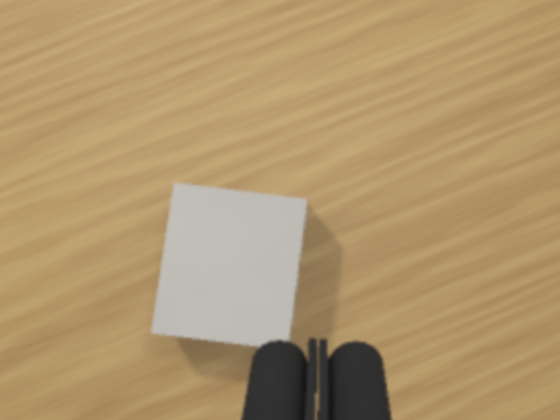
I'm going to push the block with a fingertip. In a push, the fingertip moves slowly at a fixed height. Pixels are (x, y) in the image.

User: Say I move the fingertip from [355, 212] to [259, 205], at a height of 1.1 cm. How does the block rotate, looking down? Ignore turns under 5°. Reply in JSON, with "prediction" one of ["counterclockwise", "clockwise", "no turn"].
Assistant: {"prediction": "counterclockwise"}
